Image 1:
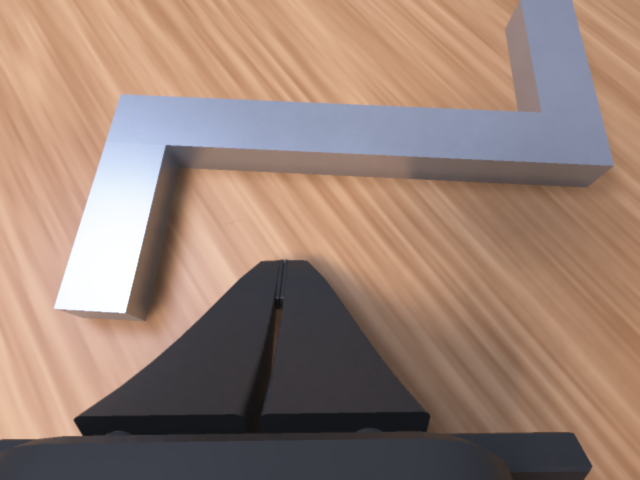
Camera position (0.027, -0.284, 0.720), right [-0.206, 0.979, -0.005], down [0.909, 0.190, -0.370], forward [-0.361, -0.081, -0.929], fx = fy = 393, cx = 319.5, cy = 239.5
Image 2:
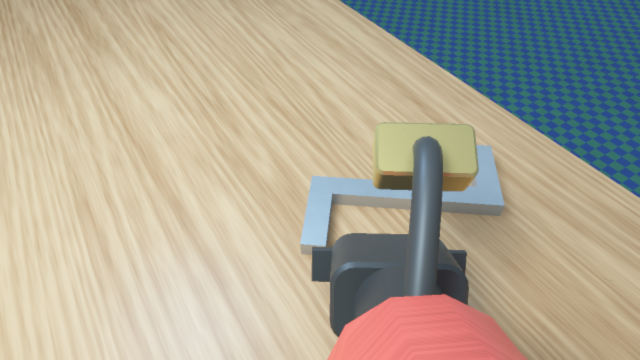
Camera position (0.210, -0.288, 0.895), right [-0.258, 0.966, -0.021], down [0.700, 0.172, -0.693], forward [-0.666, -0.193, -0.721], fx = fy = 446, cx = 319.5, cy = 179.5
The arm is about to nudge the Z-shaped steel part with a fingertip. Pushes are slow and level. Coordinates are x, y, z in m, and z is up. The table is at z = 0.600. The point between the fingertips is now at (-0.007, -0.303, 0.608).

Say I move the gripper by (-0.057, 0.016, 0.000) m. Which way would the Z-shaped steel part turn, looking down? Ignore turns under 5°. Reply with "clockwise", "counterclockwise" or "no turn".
no turn

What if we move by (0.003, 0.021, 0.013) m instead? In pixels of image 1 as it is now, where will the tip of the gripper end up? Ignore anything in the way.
(354, 274)
